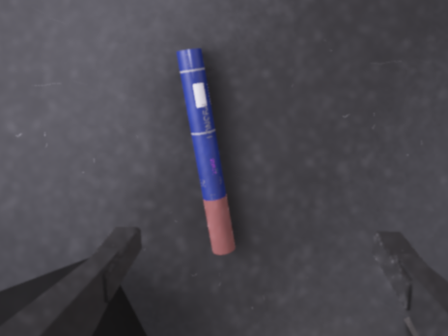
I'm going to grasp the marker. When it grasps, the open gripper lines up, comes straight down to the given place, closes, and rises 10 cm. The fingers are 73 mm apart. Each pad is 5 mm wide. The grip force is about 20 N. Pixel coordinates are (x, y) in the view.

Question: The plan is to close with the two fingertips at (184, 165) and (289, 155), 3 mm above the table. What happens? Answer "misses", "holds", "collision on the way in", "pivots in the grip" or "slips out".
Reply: holds
